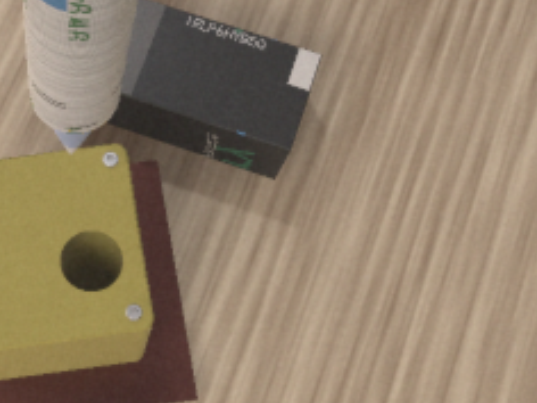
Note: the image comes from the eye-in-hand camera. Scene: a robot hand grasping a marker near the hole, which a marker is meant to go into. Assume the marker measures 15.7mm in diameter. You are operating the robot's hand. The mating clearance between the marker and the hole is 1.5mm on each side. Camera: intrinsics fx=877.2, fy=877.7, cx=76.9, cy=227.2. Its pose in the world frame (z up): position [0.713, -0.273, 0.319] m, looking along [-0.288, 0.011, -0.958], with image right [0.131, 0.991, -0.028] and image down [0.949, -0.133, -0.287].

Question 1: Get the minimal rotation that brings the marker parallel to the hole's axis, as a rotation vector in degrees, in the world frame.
[3, -3, 0]
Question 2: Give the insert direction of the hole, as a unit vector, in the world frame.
[0.00, 0.00, -1.00]
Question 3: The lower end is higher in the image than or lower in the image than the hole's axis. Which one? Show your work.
Lower end at (71, 149), hole at (91, 260)
Gap along the axis ≈ 81.7 mm
Pushed straight in, it lands at (80, 252)
Its miss has a component of 8.6 px up in the image
Scale that way ≈ 3.27 px/mm
Offset = 8.6 / 3.27 = 2.6 mm
Answer: higher
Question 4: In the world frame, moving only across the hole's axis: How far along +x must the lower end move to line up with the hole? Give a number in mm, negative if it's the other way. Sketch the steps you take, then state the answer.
Move right ≈ 3.2 mm, along [0.13, 0.99, 0.00]
Move down in the image ≈ 2.6 mm, along [0.99, -0.13, 0.00]
x: 3.2 × 0.13 + 2.6 × 0.99 = 3.0 mm
Answer: 3.0
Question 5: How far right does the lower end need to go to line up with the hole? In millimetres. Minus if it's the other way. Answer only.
3.2
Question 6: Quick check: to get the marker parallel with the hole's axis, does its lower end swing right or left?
right
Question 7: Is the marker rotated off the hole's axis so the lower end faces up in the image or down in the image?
up
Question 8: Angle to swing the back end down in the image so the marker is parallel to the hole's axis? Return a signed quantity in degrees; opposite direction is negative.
-3
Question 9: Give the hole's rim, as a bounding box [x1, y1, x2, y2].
[60, 230, 123, 291]
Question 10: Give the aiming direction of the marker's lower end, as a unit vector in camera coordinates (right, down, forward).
[-0.03, 0.24, 0.97]
